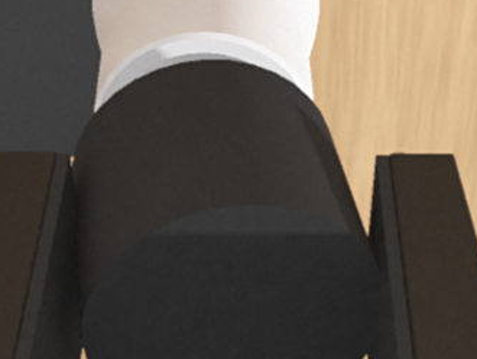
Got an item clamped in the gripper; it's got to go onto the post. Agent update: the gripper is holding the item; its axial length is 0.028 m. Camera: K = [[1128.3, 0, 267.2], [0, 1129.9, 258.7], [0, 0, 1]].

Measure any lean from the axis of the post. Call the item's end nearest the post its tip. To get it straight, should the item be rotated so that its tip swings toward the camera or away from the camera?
Toward the camera
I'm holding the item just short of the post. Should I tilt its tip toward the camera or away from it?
Toward the camera.
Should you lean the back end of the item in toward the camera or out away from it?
away
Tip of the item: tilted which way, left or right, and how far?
7.4° to the left
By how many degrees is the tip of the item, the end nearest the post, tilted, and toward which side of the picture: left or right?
7.4° to the left
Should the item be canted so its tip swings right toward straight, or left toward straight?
Right
